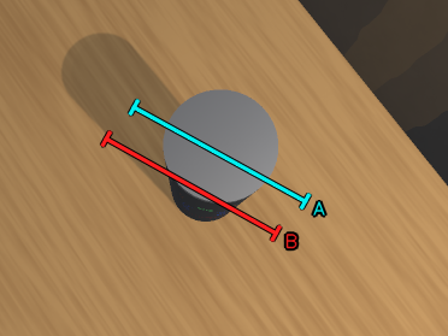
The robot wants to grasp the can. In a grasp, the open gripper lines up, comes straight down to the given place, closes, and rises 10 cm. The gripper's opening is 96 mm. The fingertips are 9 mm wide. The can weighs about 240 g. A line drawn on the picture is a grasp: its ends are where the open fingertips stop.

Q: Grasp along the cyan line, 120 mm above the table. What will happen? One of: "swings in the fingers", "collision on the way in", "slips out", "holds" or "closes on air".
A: holds
